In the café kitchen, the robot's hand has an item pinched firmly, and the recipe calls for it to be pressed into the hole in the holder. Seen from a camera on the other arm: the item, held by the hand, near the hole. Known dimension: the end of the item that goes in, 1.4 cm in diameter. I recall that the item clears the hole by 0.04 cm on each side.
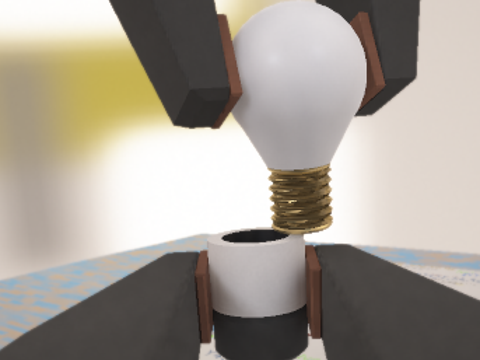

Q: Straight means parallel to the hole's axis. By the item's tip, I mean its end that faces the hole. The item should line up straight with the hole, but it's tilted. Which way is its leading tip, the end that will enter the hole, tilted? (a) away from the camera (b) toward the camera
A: a

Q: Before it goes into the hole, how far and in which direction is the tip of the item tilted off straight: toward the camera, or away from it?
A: 7° away from the camera

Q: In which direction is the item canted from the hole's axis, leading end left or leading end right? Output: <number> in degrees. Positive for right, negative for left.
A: +1

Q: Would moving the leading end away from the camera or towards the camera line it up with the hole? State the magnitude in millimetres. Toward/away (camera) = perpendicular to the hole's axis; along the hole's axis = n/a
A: 2.8 mm towards

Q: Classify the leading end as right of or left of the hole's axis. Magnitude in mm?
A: 10.3 mm right

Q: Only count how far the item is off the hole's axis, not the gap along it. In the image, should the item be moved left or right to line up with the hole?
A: Left

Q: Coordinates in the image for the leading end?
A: (302, 225)

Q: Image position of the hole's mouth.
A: (255, 235)

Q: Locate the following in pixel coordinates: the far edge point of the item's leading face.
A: (300, 217)

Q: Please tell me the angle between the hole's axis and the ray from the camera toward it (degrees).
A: 79

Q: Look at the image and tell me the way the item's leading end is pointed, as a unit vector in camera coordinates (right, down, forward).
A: [0.10, 0.93, 0.35]

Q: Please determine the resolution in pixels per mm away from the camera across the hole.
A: 0.9

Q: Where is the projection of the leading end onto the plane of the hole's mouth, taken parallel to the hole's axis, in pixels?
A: (302, 231)

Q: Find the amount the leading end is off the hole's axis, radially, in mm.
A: 10.6
